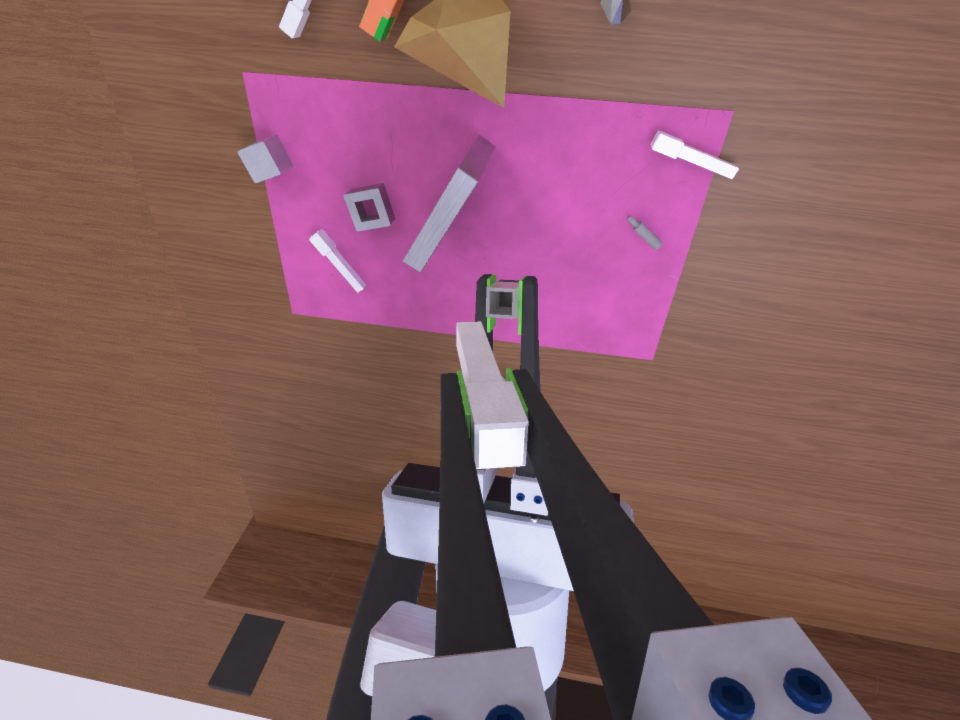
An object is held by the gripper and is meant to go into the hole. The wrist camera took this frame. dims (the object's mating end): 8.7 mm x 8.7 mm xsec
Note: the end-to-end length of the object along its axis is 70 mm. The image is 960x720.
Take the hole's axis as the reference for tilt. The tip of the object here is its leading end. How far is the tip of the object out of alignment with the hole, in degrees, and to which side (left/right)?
21.9 degrees, left
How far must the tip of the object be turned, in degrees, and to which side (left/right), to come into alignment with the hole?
21.9 degrees, right
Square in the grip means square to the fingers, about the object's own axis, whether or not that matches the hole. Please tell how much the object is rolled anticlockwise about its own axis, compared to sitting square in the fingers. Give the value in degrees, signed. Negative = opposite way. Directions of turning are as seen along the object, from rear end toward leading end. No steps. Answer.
-0.6
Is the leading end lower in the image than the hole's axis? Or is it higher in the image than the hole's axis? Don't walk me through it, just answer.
Lower
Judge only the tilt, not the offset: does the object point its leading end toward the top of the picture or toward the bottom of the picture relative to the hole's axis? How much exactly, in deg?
8.8° up
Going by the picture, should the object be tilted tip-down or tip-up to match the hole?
tip-down
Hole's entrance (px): [500, 303]
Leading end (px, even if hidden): [468, 333]
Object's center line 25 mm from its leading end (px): [477, 363]
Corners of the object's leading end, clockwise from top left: [457, 323], [479, 322], [479, 342], [457, 343]
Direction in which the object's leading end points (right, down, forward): [-0.12, -0.43, 0.90]
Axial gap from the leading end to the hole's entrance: 30.6 mm
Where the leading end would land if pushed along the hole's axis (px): [489, 316]
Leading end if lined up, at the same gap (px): [481, 317]
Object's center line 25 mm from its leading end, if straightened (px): [446, 350]
